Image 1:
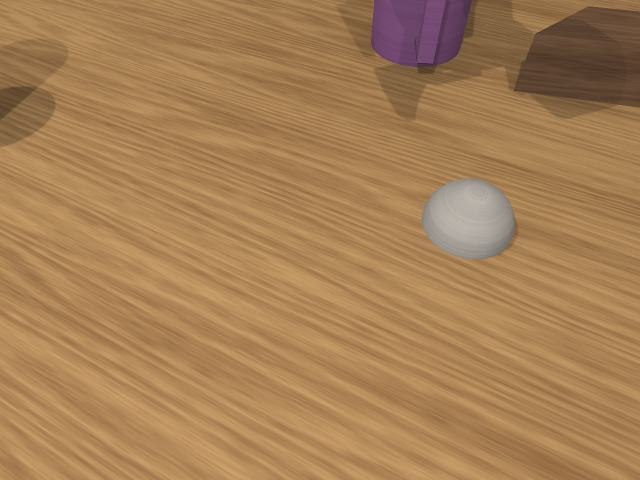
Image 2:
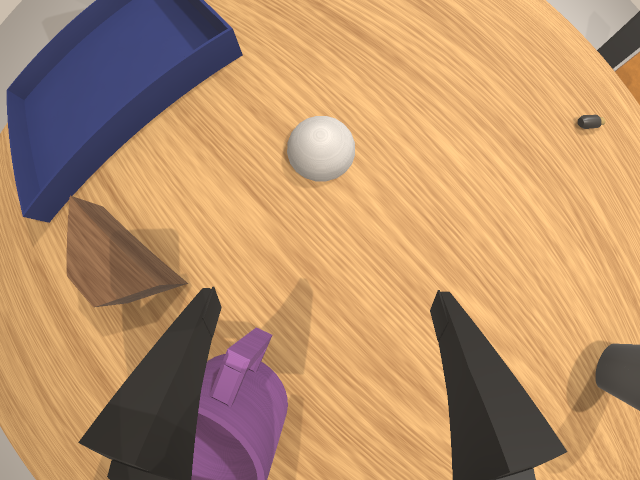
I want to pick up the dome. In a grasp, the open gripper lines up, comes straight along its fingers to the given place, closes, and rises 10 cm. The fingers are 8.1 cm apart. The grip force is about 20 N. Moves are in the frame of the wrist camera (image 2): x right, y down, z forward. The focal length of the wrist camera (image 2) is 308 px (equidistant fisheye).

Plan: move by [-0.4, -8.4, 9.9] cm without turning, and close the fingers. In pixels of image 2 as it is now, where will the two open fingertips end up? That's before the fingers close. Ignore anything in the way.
[260, 152] and [375, 152]

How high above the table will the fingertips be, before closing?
1.9 cm

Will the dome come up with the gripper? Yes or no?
No
